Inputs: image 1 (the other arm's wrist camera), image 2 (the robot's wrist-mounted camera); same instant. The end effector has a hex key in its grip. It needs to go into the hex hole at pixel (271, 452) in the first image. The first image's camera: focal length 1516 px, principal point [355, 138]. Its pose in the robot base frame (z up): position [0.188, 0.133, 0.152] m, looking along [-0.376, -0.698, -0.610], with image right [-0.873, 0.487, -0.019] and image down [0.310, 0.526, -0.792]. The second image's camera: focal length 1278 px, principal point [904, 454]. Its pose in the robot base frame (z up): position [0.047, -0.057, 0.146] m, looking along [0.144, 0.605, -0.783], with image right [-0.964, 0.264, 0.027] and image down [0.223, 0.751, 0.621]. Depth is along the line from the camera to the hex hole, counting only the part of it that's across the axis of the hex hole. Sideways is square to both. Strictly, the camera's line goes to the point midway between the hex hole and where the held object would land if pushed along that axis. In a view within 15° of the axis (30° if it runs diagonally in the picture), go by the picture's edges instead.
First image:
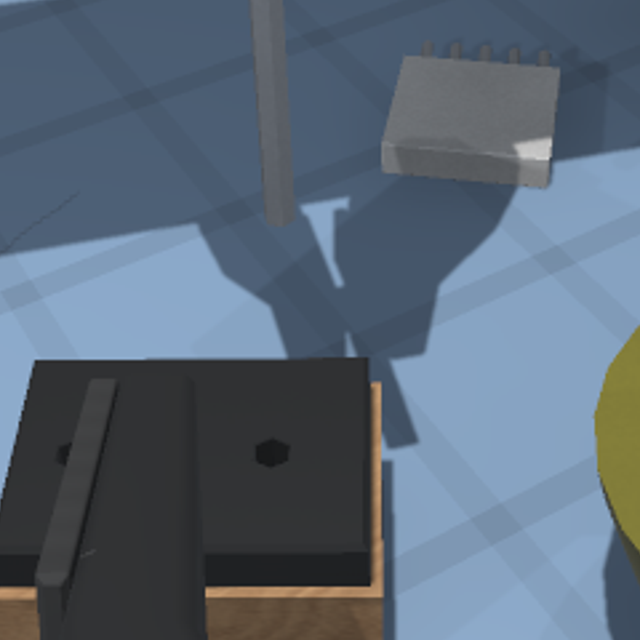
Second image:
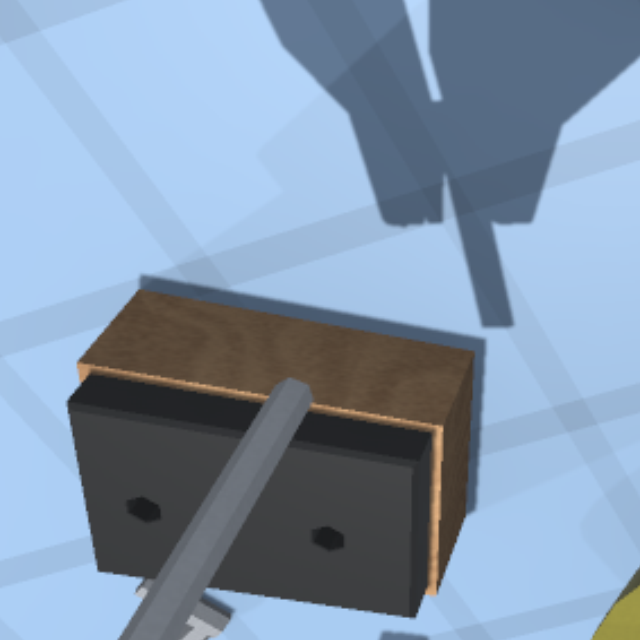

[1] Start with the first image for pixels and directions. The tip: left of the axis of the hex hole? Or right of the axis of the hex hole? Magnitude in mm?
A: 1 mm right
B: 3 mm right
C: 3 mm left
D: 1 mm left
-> B

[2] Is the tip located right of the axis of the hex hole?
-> yes

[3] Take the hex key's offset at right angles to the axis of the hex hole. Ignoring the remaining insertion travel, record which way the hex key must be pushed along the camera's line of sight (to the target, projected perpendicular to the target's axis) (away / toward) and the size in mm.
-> Toward, 30 mm

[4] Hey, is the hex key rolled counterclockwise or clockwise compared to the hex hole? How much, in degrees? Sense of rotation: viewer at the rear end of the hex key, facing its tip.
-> counterclockwise, 14°

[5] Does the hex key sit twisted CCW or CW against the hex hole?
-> It sits twisted 14° CCW.
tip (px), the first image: [279, 218]
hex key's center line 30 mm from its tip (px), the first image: [266, 11]
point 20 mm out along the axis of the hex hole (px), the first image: [261, 321]
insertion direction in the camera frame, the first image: [0.02, 0.79, 0.61]
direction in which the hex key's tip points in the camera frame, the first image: [0.02, 0.79, 0.61]
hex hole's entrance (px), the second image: [328, 539]
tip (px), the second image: [295, 391]
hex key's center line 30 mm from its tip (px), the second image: [179, 586]
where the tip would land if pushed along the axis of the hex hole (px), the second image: [321, 348]
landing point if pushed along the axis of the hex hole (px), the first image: [283, 268]
